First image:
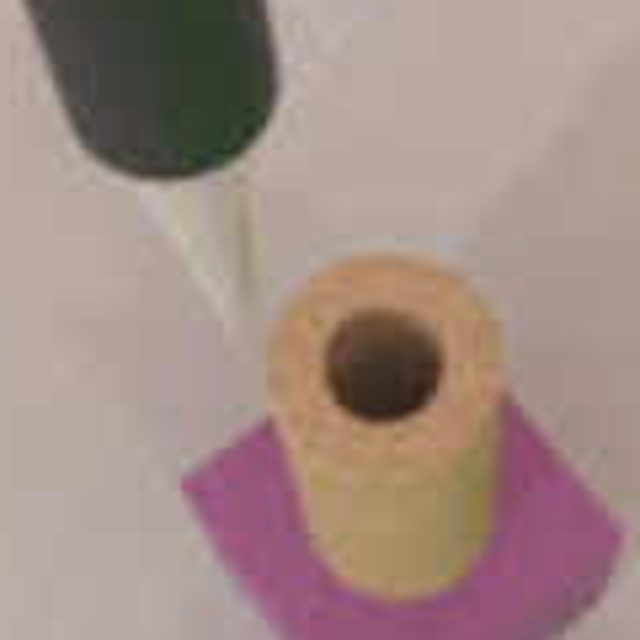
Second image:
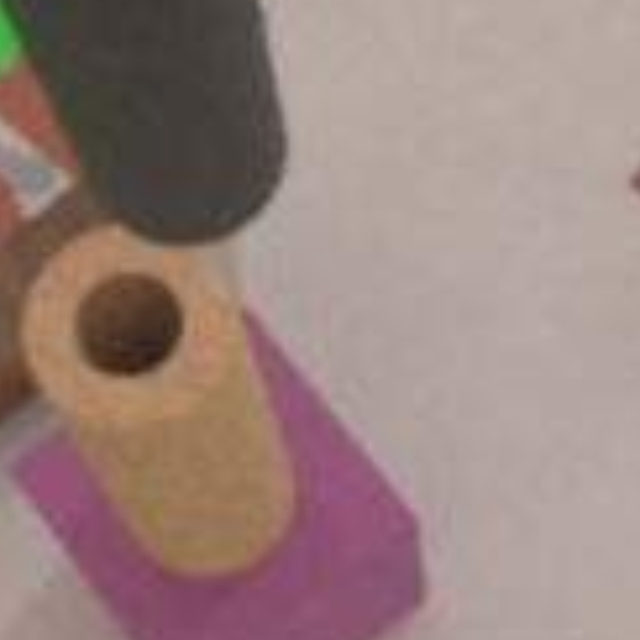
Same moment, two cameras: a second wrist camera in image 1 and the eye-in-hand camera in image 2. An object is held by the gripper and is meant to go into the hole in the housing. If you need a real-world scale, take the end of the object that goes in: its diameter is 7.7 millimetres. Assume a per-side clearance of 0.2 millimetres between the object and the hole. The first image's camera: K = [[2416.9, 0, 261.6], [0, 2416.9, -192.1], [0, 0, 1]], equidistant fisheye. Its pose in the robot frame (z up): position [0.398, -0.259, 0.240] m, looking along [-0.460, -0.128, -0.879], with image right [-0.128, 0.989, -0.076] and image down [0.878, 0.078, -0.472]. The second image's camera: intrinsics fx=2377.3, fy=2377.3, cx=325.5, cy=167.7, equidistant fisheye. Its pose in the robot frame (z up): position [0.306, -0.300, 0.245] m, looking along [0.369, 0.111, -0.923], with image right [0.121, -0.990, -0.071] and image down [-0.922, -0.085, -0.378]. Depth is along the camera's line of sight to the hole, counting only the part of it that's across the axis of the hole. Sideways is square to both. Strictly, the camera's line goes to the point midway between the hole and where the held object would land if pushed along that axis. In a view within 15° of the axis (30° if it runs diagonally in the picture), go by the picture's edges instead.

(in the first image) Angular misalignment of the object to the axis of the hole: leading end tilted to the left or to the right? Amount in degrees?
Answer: 0°
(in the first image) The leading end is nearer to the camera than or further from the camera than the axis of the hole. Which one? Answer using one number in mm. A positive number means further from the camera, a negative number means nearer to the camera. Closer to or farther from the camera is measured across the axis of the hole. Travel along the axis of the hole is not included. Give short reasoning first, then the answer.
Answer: The first image: leading end at (243, 330), hole at (383, 364)
The second image: leading end at (236, 296), hole at (128, 324)
Let g be the gap along the axis, d the offset away from the first image's camera, and s the offset to the right in the first image
s ≈ -8.4 mm
In the first image it looks 3.2 mm out along the axis: 0.26 g + 0.96 d + 0.1 s = 3.2
In the second image it looks -1.4 mm out along the axis: 0.35 g - 0.91 d + 0.22 s = -1.4
Solving: g = 7.2 mm, d = 2.3 mm
So: 2.3
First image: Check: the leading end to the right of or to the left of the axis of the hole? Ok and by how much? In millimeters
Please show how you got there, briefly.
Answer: Leading end at (243, 330), hole at (383, 364)
Gap along the axis ≈ 7.1 mm
Pushed straight in, it lands at (252, 359)
Its miss has a component of 126.4 px to the left
Scale that way ≈ 15.1 px/mm
Offset = 126.4 / 15.1 = 8.4 mm
So: 8.4 mm left
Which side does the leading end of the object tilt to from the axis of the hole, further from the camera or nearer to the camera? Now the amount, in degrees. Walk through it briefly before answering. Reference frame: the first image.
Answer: If it were straight, the object would be seen about 17° from end-on
It's seen about 22° from end-on
Its rear end leans 22 - 17 = 5° further from the camera, so its leading end points nearer to the camera
So: 5° nearer
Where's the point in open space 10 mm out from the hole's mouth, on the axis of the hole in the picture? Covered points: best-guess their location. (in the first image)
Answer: (378, 323)
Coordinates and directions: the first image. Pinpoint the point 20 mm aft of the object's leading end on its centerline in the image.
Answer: (205, 201)
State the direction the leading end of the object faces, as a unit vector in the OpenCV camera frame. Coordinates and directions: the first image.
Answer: [0.10, 0.55, 0.83]
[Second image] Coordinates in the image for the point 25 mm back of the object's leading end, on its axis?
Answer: (202, 196)
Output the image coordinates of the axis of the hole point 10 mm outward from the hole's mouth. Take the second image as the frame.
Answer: (106, 278)
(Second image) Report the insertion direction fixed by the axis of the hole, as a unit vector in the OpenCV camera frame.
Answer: [0.07, 0.38, 0.92]
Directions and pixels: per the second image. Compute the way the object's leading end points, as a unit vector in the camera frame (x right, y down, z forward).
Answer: [0.05, 0.29, 0.96]
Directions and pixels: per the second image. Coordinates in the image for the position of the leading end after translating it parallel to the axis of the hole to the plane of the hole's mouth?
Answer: (247, 329)
